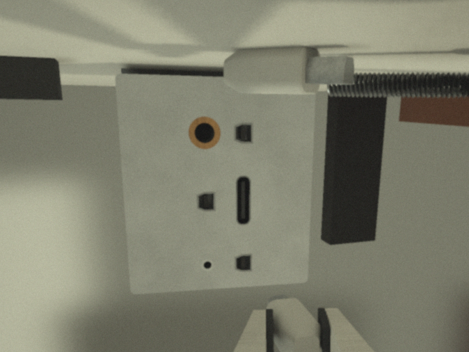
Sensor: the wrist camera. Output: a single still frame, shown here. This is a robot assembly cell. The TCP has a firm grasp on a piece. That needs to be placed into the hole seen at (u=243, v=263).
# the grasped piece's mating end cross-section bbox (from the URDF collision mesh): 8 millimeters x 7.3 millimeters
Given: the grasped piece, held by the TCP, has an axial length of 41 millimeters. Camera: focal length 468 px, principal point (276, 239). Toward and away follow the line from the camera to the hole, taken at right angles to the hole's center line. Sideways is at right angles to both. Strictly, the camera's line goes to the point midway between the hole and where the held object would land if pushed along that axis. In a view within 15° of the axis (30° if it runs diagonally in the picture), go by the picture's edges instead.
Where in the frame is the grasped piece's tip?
(276, 305)

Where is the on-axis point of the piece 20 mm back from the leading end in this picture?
(289, 323)

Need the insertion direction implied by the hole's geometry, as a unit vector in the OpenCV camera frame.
[-0.23, -0.28, 0.93]

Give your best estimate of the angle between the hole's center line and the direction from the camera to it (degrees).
21

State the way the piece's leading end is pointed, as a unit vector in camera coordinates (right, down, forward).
[-0.22, -0.19, 0.96]

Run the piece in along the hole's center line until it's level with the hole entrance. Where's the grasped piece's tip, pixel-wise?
(244, 247)

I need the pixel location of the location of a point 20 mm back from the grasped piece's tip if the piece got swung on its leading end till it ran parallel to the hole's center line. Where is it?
(289, 328)

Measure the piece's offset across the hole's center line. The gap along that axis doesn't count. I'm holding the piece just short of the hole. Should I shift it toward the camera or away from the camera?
I should shift it away from the camera.

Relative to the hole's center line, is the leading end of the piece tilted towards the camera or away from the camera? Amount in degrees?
5° away

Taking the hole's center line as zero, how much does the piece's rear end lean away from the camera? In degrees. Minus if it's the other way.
-5
